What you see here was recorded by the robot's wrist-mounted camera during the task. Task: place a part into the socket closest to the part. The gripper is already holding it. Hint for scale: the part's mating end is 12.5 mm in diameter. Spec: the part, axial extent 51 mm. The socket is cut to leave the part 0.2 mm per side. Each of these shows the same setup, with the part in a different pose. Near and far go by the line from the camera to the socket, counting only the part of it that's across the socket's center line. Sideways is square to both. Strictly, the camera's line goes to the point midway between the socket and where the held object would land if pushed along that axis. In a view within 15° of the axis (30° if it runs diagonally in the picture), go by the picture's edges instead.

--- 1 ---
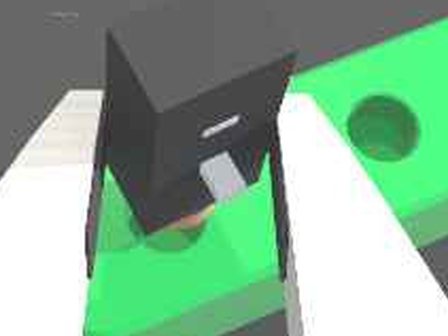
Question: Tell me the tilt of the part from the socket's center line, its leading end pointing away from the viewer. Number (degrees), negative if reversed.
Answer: -1

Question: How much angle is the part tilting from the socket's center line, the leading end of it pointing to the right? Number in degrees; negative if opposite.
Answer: 1
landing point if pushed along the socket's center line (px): [175, 208]

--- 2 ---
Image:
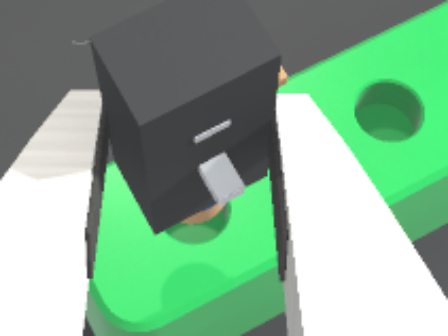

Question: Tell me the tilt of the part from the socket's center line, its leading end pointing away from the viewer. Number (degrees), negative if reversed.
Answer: 4

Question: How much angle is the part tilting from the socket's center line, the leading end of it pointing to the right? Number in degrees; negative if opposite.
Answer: 1
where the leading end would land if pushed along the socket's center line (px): [190, 229]

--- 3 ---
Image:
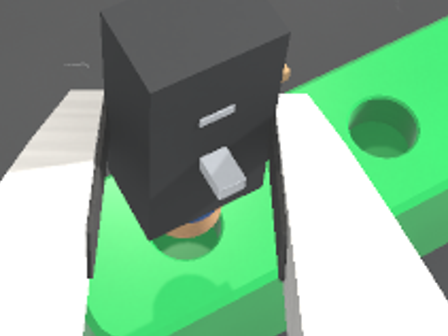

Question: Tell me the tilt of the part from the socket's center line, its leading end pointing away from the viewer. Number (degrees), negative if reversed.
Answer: 0

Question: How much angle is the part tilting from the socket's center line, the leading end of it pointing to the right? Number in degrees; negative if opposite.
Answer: -1
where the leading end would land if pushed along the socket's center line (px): [182, 246]

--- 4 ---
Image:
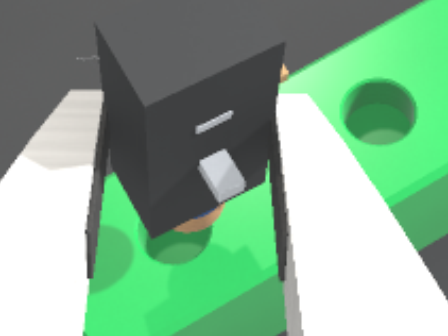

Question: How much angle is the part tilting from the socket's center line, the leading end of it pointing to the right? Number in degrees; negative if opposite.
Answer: -8
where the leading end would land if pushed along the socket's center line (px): [197, 227]

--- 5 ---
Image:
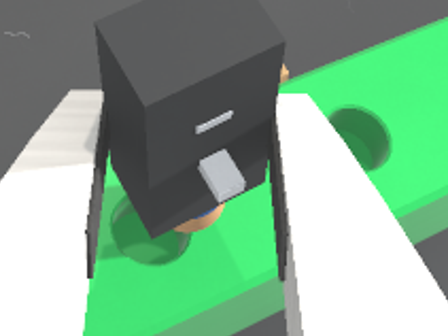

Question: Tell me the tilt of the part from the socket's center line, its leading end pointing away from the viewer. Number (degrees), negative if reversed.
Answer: 4

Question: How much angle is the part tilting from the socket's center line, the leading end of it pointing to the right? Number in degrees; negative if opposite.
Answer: 10
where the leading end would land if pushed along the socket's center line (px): [180, 211]

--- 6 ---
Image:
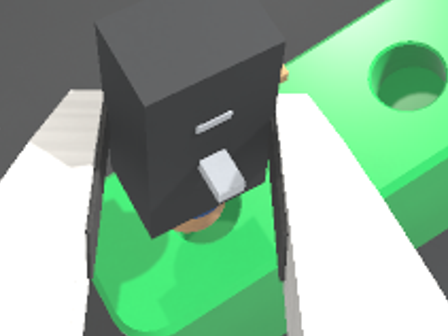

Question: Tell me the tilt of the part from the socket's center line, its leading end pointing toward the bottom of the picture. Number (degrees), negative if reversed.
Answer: 2

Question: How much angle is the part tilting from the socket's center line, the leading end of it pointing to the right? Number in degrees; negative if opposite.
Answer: -15
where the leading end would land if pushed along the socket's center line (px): [202, 219]

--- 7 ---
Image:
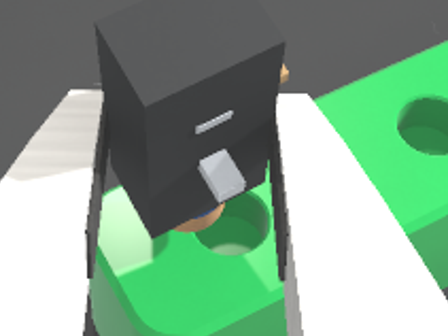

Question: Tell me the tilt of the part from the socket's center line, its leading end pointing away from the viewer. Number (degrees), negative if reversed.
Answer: 9
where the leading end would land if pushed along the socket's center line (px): [186, 219]

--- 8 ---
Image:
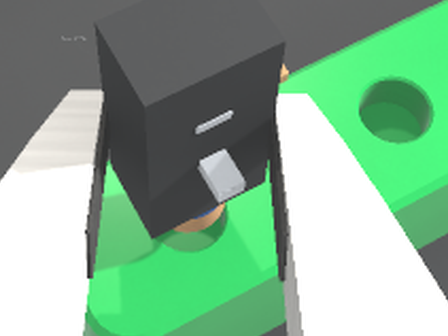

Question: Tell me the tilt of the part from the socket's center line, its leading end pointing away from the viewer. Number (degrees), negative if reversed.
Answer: 0

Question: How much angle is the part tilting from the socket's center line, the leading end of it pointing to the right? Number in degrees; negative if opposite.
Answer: 0
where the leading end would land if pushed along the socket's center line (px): [187, 214]
